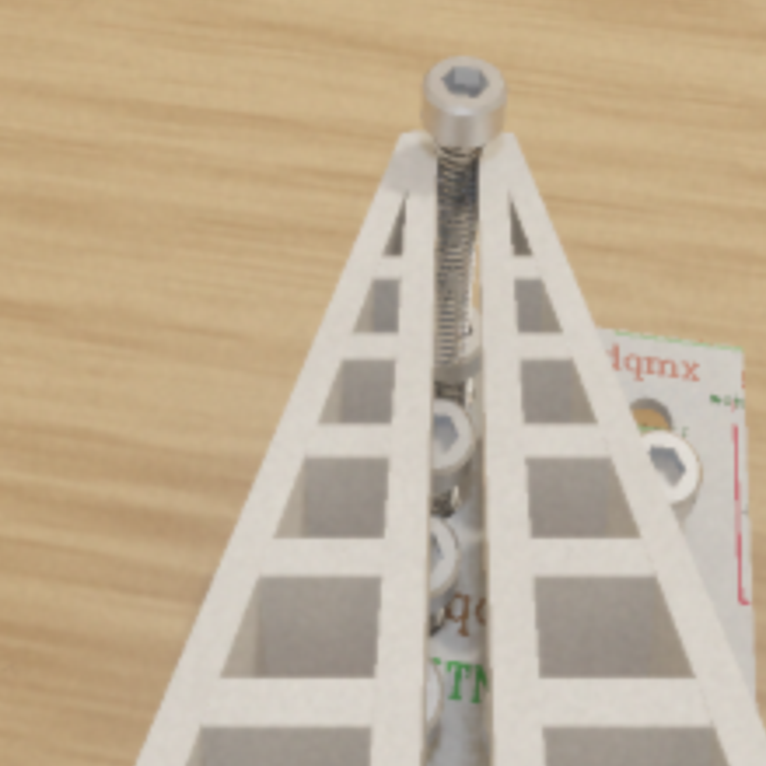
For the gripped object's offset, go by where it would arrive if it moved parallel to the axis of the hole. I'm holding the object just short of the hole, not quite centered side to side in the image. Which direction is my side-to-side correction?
Rightward.
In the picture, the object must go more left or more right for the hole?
More right
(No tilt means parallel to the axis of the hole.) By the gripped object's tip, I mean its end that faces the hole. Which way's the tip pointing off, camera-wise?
Toward the camera.
